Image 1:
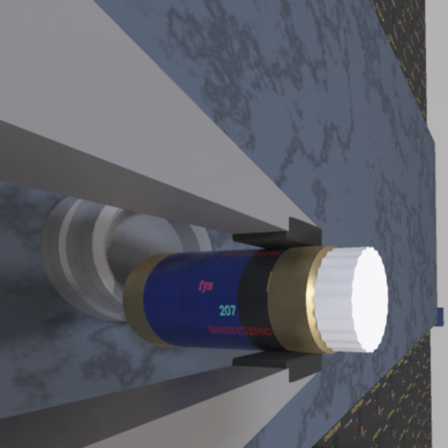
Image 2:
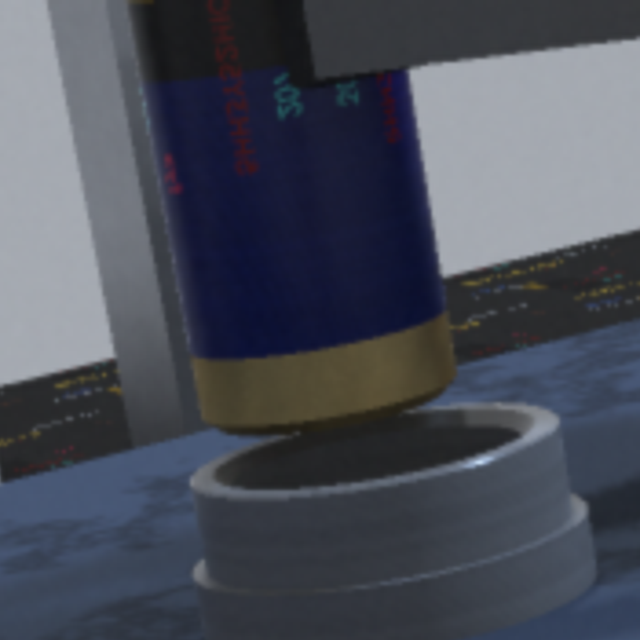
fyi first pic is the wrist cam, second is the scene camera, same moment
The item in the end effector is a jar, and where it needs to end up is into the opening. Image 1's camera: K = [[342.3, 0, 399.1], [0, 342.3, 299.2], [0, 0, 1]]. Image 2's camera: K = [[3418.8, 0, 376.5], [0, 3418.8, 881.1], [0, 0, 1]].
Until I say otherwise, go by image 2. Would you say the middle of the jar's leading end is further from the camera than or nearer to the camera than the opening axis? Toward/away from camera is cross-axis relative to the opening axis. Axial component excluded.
further
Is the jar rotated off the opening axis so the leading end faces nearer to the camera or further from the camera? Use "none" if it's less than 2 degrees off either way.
none
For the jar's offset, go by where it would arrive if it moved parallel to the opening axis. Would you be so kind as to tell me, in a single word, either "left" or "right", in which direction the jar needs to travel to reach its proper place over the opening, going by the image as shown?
right
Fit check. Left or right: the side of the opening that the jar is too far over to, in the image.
Left
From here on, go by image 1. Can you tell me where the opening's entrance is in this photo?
[163, 254]
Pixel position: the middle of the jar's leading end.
[166, 299]
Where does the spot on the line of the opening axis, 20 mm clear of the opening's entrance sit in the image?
[203, 252]
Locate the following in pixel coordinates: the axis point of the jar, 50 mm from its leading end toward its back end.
[274, 299]
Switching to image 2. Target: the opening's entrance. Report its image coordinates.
[373, 447]
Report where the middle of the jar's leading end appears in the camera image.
[331, 408]
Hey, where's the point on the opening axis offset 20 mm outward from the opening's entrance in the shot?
[349, 304]
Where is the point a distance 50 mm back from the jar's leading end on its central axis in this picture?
[270, 54]
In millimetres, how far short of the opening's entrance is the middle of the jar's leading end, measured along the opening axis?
3.3 mm
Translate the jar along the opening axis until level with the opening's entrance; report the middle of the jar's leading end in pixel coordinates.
[335, 430]
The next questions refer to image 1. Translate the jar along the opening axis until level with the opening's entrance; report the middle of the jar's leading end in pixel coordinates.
[160, 299]
